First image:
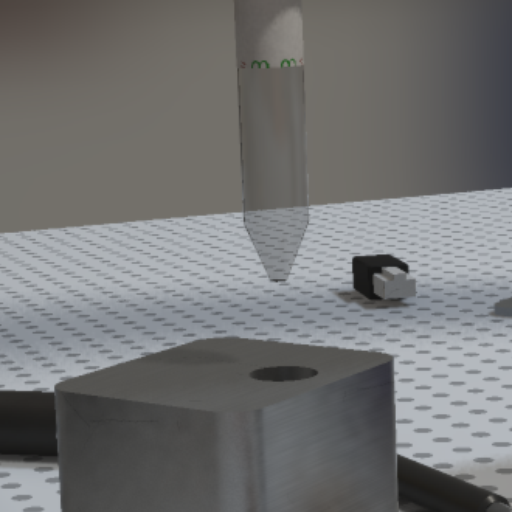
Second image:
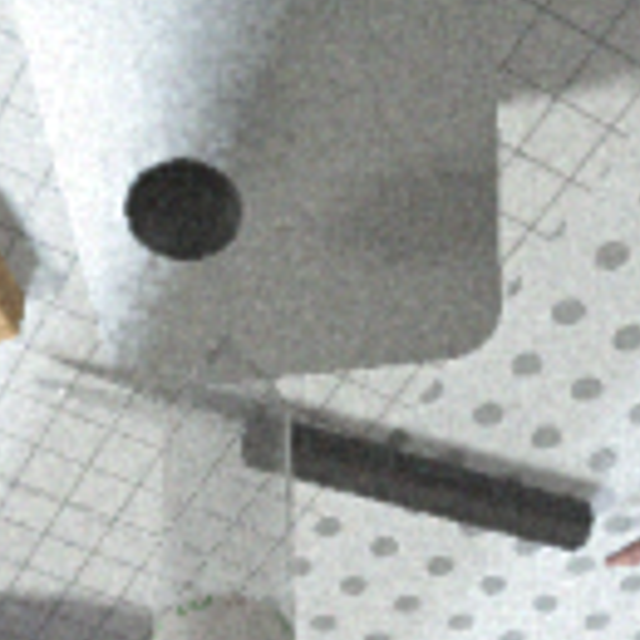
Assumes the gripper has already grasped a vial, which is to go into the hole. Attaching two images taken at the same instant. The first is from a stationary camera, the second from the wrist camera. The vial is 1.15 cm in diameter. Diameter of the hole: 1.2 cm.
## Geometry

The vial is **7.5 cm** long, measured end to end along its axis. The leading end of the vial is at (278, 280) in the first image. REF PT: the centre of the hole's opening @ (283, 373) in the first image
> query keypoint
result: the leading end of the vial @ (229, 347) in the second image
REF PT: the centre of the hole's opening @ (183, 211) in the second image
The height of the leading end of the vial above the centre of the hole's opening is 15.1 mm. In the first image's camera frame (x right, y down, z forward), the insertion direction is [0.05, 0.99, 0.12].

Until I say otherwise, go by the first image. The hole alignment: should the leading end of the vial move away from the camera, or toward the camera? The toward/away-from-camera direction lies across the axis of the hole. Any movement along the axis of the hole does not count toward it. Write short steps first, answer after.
The first image: tip at (278, 280), hole at (283, 373)
The second image: tip at (229, 347), hole at (183, 211)
Let g be the gap along the axis, d the offset away from the first image's camera, and s the offset to the right in the first image
s ≈ -0.1 mm
In the first image it looks 16.3 mm out along the axis: 0.98 g + 0.22 d = 16.3
In the second image it looks 5.1 mm across the axis (right is positive): 0.73 d - 0.68 s = 5.1
Solving: g = 15.1 mm, d = 6.9 mm
So: Toward
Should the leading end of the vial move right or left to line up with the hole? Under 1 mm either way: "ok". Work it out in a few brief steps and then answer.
Tip at (278, 280), hole at (283, 373)
Gap along the axis ≈ 15.1 mm
Pushed straight in, it lands at (281, 365)
Its miss has a component of 0.8 px left
Scale that way ≈ 5.74 px/mm
Offset = 0.8 / 5.74 = 0.1 mm
So: ok
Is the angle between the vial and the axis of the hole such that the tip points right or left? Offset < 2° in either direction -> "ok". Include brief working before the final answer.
Tip at (278, 280)
30 mm back along its center line: (271, 109)
If it were straight, that would be at (271, 109)
The difference has a component of 0.0 px right
At about 5.78 px/mm, that's 0.0 / 5.78 = 0.0 mm
Its rear end leans asin(0.0 / 30) = 0° that way
So: ok
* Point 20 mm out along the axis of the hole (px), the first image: (278, 259)
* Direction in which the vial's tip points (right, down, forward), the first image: [0.05, 0.99, 0.12]
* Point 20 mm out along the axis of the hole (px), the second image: (177, 338)
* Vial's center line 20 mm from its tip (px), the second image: (227, 491)
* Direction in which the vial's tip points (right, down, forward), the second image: [-0.01, -0.77, 0.63]
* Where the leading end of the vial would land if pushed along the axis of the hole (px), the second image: (231, 253)
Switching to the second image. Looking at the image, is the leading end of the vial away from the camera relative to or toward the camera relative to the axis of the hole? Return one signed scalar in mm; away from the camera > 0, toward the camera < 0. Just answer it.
4.7
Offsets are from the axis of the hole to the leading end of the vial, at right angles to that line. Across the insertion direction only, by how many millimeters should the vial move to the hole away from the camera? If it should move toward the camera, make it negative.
-4.7 mm
